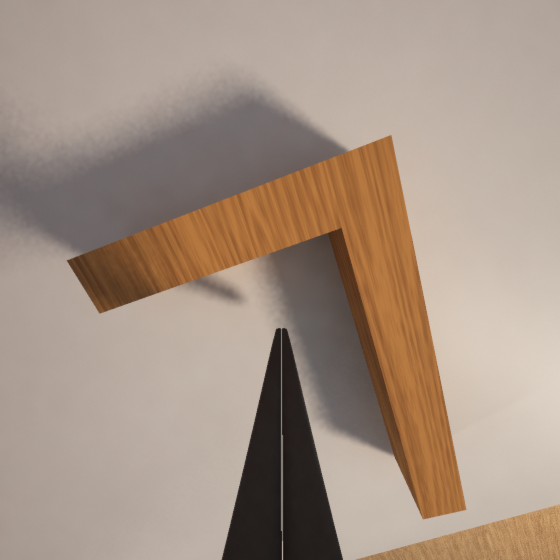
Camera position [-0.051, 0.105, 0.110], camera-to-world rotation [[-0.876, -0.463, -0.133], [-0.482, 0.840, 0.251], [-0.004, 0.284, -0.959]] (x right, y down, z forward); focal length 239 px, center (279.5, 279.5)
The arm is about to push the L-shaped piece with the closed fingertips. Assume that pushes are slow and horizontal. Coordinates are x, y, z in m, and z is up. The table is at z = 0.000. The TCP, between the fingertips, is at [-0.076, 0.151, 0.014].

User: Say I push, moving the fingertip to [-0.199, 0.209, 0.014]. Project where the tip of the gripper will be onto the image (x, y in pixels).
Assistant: [419, 504]

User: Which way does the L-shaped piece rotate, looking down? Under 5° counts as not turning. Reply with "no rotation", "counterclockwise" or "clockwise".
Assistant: no rotation

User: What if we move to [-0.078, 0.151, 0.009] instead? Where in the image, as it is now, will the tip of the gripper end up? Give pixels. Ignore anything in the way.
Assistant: [284, 329]

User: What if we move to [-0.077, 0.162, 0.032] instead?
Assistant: [269, 379]

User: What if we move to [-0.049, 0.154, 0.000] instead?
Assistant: [230, 299]
